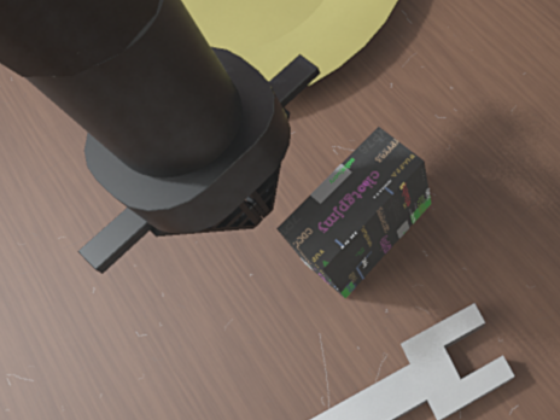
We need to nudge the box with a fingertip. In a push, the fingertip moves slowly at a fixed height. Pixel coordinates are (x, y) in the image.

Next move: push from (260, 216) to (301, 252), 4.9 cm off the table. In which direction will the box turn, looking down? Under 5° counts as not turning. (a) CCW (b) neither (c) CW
a
